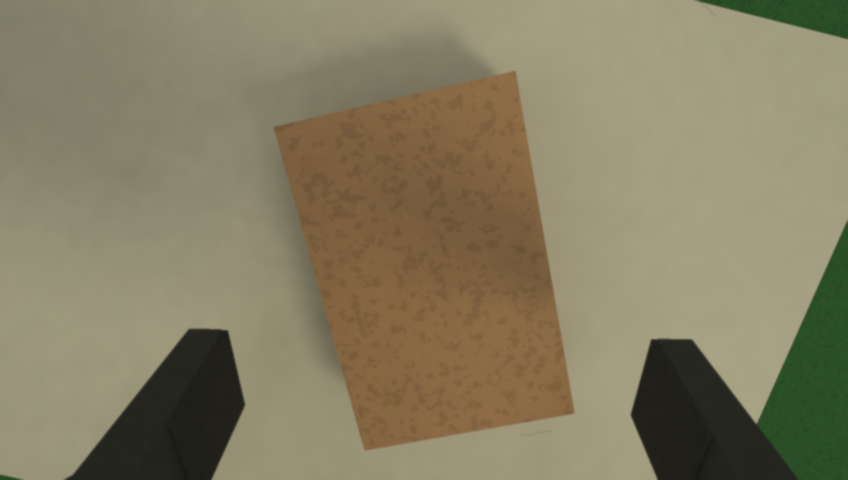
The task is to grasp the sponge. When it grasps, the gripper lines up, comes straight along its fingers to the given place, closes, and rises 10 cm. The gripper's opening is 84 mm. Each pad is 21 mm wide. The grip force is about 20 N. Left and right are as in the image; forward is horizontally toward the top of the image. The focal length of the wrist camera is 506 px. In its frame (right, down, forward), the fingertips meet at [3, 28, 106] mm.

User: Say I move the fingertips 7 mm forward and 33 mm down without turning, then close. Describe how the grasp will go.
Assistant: It slips out of the fingers as they lift.

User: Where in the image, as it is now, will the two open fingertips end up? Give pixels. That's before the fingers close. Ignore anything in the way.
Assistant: [282, 287] and [594, 293]

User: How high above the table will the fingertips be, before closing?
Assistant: 24 mm

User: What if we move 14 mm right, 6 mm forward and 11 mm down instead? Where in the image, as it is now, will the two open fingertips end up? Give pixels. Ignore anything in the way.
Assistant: [312, 323] and [686, 331]

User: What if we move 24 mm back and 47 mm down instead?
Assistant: [303, 367] and [573, 373]
